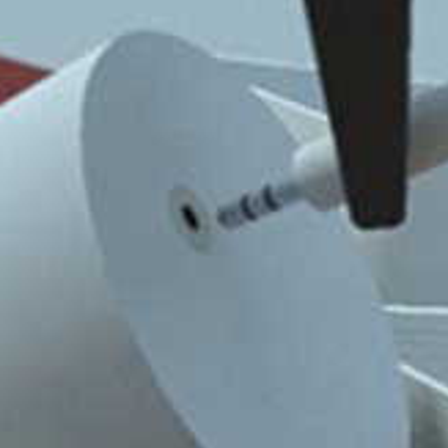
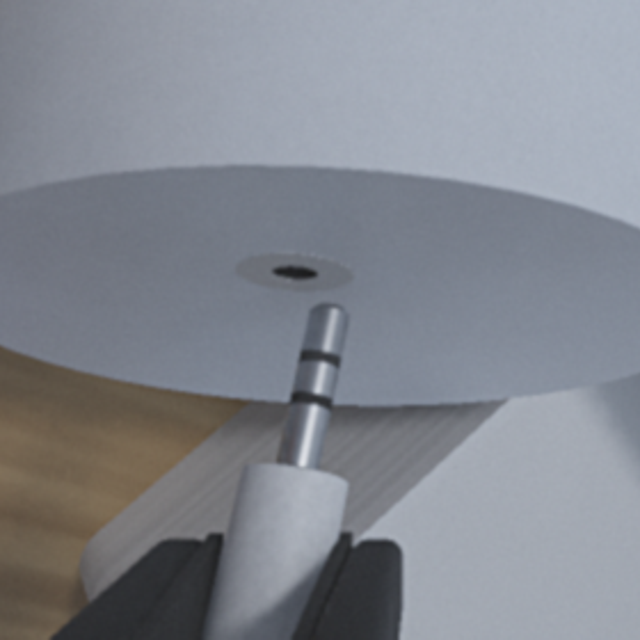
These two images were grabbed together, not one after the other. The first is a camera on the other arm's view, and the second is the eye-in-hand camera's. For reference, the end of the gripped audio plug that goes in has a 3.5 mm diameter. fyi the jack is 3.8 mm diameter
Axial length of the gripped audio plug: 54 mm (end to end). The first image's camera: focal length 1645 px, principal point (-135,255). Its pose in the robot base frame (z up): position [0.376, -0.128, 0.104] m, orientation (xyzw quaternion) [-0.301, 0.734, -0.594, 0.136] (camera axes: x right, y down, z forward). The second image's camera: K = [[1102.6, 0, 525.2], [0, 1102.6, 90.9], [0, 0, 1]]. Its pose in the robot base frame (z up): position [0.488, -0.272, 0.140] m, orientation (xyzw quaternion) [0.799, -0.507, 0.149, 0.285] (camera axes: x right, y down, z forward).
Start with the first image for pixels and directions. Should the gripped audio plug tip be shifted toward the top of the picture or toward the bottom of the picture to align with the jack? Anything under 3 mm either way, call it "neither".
neither

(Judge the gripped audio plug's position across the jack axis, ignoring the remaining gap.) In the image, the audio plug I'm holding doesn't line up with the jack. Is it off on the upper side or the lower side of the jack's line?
lower

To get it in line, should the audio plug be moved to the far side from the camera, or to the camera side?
To the camera side, 4.6 mm.

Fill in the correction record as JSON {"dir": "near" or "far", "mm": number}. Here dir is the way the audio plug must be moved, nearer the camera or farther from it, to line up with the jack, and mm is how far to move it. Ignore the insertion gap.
{"dir": "near", "mm": 4.6}

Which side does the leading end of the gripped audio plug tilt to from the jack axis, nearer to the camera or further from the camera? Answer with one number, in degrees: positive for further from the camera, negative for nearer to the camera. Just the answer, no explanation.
+6

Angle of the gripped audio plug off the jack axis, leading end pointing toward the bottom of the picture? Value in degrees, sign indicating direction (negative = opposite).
-3

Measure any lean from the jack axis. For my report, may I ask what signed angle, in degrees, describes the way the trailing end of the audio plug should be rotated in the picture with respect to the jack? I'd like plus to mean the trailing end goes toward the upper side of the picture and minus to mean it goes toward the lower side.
+3°

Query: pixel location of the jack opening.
(190,217)

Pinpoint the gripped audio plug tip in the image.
(222,219)

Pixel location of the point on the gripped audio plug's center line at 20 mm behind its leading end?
(355,162)

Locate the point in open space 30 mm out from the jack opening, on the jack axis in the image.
(401,112)

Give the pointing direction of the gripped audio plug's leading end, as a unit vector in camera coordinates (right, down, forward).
[-0.65, 0.33, 0.68]

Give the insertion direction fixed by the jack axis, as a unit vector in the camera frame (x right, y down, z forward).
[-0.70, 0.39, 0.59]

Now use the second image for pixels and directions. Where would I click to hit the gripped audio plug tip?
(331,307)

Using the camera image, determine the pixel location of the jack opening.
(294,272)

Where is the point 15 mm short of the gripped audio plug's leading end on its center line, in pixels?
(292,489)

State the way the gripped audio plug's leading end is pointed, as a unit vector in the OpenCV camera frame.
[0.12, -0.86, 0.49]

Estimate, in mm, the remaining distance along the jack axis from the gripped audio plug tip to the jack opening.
1.7 mm

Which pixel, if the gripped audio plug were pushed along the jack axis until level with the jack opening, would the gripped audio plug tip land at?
(332,288)

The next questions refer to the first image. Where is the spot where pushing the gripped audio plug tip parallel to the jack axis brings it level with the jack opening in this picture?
(211,224)
